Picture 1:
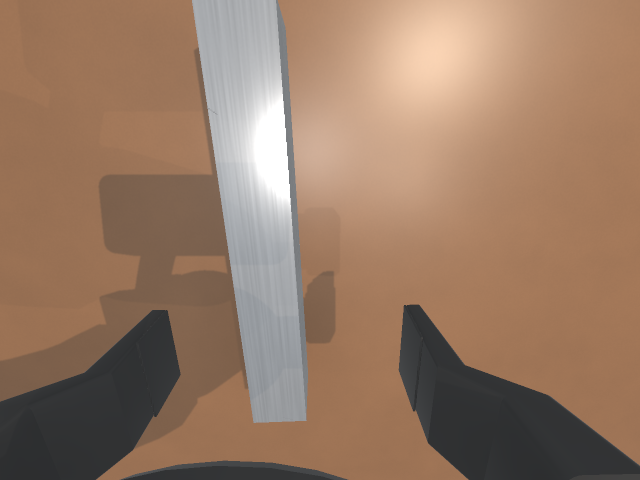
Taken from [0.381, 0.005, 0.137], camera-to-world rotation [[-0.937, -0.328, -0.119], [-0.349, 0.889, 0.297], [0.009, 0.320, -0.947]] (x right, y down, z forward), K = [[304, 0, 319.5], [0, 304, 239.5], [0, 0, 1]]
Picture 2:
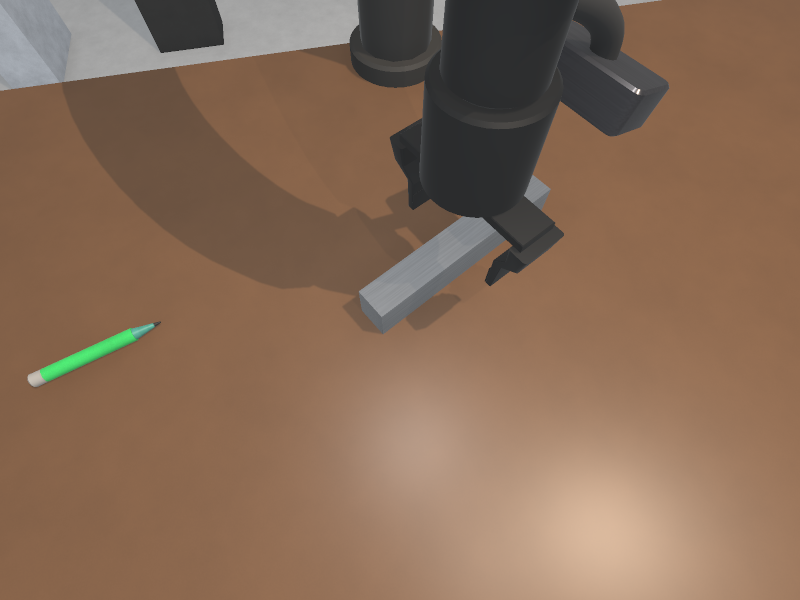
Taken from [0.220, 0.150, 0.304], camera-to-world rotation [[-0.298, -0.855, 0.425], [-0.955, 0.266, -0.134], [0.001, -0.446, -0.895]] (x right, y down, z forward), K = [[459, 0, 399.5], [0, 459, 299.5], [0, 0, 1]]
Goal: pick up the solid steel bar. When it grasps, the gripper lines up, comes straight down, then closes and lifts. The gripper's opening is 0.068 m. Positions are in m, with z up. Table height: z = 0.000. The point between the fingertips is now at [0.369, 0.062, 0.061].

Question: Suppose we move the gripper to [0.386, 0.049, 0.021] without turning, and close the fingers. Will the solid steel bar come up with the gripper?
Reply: Yes.

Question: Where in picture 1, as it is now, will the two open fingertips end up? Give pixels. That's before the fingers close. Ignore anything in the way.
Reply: [181, 243] and [350, 239]

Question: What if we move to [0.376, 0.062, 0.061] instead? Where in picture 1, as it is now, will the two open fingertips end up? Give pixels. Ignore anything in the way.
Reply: [152, 337] and [380, 332]

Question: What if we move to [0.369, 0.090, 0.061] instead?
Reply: [157, 409] and [365, 405]

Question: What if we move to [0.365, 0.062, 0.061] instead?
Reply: [187, 347] and [412, 342]

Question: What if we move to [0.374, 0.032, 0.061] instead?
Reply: [177, 248] and [430, 243]

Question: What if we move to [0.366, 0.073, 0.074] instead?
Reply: [154, 412] and [406, 406]

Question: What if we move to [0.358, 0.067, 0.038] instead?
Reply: [226, 323] and [405, 319]

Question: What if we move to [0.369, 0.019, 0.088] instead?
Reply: [154, 248] and [551, 240]
